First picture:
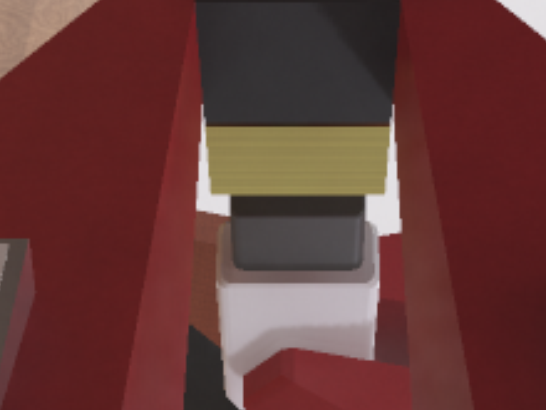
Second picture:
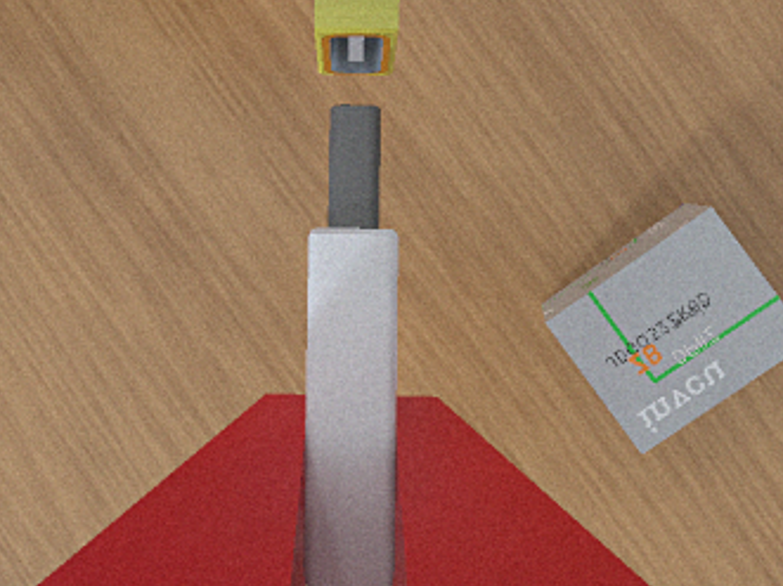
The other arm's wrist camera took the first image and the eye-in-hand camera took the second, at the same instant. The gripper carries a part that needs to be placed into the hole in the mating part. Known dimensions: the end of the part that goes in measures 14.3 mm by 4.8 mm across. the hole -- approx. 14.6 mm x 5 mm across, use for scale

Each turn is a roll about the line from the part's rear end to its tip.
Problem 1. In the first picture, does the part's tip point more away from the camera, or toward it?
toward
